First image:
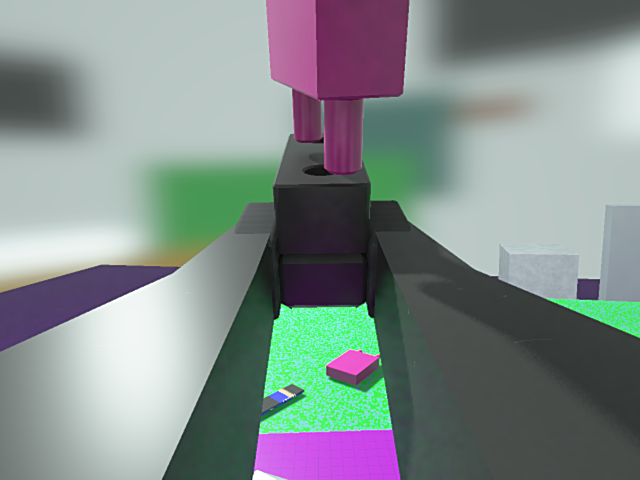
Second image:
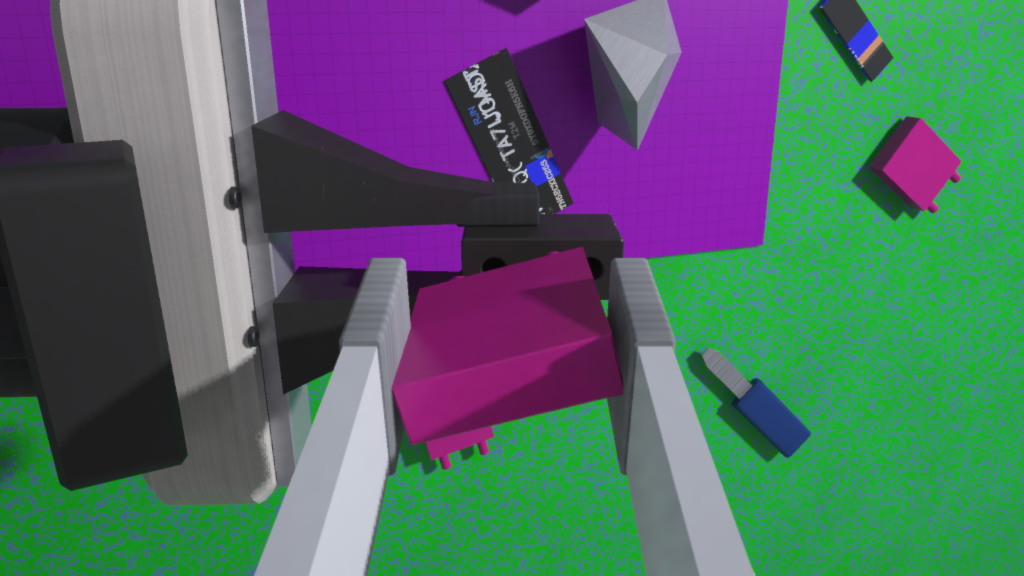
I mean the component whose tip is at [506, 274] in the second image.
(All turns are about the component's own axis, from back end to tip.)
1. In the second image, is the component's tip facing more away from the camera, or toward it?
Away
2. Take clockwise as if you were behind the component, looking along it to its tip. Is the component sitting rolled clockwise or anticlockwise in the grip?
Anticlockwise
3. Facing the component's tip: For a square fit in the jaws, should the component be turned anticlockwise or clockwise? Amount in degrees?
Anticlockwise, 15 degrees
